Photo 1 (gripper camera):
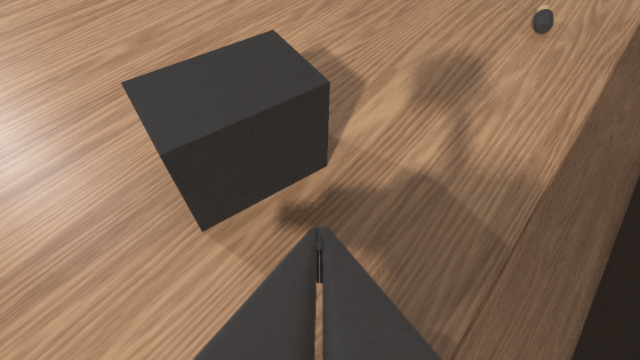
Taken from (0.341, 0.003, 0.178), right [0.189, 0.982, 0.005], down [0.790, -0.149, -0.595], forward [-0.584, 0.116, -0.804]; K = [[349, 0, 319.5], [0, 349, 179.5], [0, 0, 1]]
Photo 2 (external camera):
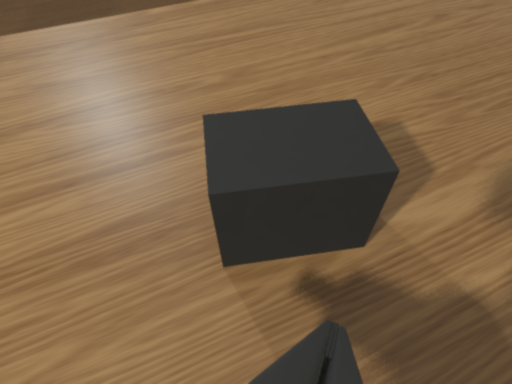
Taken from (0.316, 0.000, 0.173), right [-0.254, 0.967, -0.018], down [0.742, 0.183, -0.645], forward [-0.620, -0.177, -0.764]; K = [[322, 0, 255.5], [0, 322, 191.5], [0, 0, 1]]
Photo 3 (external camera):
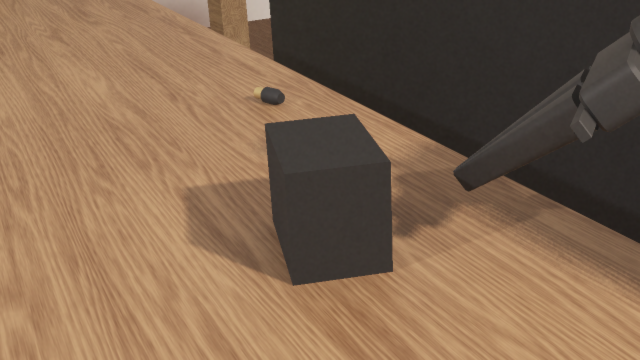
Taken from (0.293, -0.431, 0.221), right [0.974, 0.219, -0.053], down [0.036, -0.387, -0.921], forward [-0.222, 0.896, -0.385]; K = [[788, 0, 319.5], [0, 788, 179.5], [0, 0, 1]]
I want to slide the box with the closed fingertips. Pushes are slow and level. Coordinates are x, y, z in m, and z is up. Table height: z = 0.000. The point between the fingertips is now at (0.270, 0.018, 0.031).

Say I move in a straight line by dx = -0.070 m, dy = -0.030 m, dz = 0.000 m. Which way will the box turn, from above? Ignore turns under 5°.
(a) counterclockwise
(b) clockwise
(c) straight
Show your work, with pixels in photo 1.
The push goes from (319, 242) to (244, 141).
In photo 1, it goes mostly up.
The center of mass is at (238, 129).
The push's line passes through the center of mass.
Pushing up, through the center of mass, slides it with almost no turn.
Answer: c

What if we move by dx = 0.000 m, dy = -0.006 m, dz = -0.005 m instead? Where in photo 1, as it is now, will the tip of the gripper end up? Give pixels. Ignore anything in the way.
(307, 249)

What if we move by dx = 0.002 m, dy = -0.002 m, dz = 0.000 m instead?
(317, 245)

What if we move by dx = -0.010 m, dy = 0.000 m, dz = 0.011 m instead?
(316, 212)

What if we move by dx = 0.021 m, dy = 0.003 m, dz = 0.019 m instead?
(337, 267)
